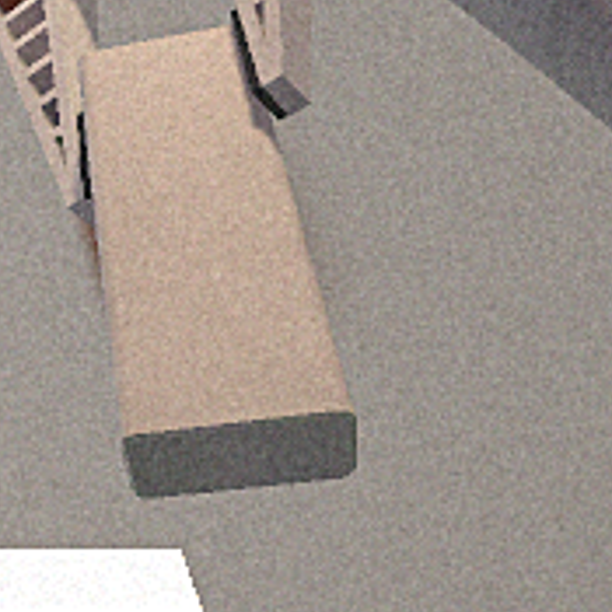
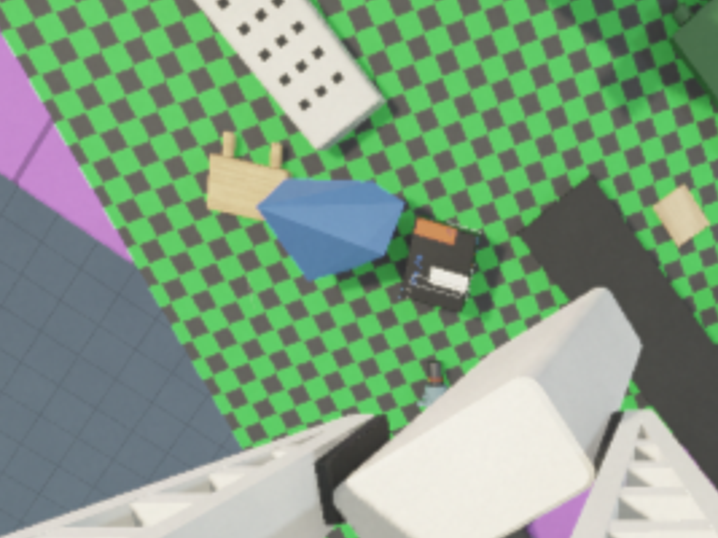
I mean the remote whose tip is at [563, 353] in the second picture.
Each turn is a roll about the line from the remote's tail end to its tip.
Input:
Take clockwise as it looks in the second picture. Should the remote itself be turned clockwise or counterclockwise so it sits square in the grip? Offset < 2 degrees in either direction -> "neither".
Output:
clockwise

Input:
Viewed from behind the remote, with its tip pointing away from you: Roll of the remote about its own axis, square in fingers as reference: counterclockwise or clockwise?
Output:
counterclockwise
